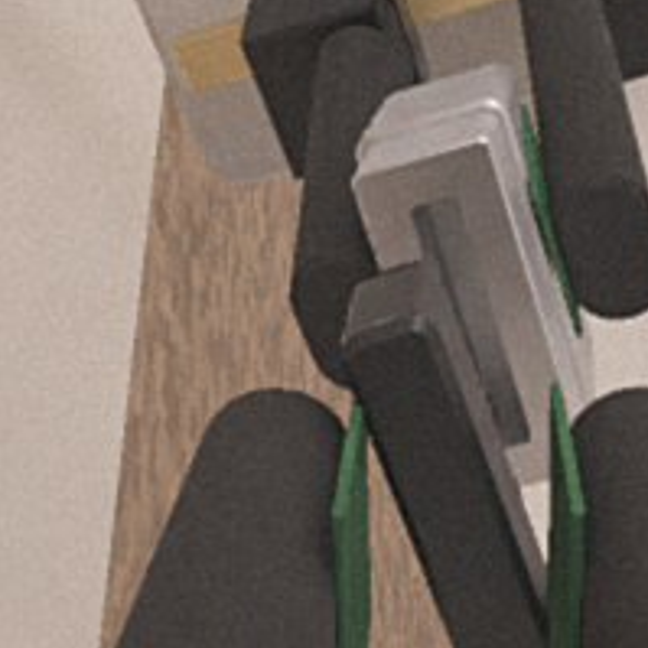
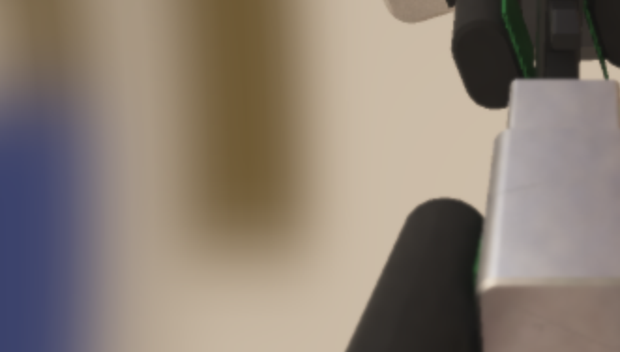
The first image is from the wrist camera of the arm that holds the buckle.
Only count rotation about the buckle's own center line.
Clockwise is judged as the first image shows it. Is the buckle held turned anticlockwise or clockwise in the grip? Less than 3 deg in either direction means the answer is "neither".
anticlockwise
